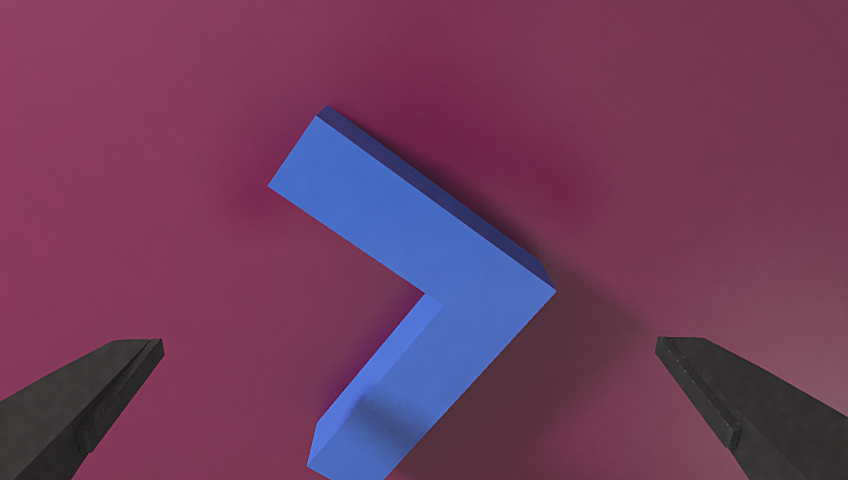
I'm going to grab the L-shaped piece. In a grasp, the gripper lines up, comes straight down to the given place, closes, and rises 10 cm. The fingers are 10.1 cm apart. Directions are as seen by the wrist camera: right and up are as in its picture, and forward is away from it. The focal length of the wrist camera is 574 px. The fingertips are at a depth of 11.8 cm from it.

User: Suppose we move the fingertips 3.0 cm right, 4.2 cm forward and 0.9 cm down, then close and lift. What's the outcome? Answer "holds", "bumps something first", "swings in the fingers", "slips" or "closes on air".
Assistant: holds

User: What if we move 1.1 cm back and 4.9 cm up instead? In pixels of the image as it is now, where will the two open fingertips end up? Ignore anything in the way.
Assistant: (137, 93) and (678, 96)

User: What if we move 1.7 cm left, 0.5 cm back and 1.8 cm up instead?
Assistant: (68, 259) and (582, 259)

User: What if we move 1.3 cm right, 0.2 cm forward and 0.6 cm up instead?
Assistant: (229, 316) and (712, 314)
